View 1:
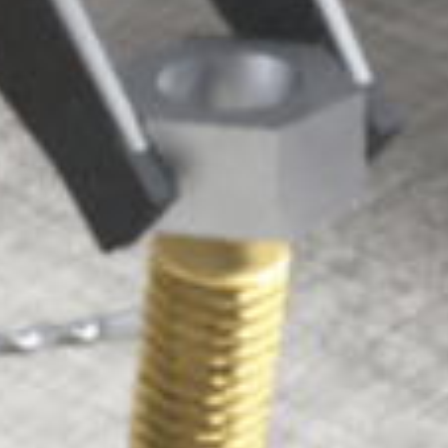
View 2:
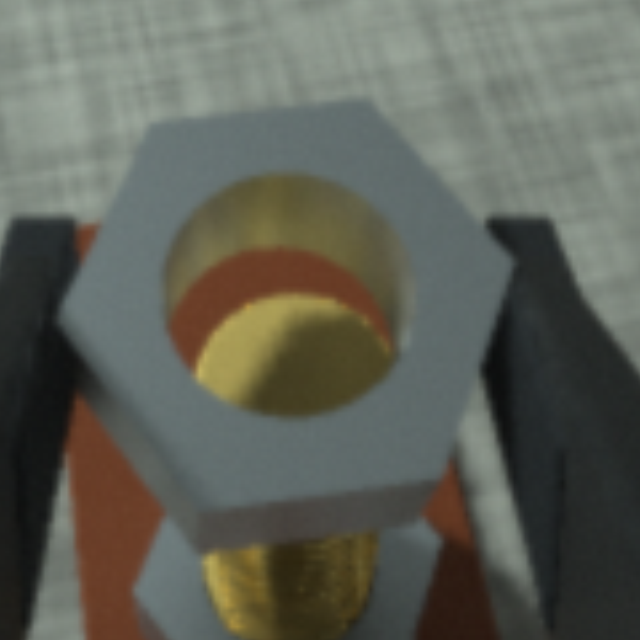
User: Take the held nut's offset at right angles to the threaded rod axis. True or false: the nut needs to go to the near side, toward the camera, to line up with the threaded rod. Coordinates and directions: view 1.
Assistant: True
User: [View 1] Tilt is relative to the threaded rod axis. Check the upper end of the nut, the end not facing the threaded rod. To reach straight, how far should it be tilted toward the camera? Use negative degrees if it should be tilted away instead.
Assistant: 4°
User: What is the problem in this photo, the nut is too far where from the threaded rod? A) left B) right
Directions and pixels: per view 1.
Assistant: B
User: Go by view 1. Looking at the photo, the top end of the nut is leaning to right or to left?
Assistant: left
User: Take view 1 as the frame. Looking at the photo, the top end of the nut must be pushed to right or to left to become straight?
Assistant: right
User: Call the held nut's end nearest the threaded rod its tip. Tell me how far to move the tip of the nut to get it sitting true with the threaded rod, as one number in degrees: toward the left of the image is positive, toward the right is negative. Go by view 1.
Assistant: 7°
